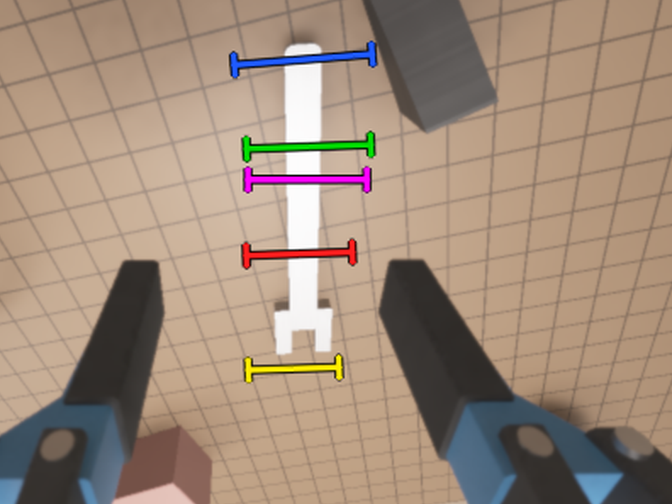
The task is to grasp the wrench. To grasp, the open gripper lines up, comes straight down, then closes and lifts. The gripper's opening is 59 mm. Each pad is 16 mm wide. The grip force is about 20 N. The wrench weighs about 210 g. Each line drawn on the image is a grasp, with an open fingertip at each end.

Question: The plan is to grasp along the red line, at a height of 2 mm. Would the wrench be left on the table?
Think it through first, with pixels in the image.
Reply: Open fingertips: (246, 255) and (352, 252)
Way in: clear.
The fingers overlap it by 7 mm from their tips.
Width at the pads: 14 mm
Once gripped, the pads press on it head-on.
Weight: about 210 g
Center of mass: (302, 238), 12 mm horizontally from the middle of where it's gripped
The pads can hold that.
Answer: No.
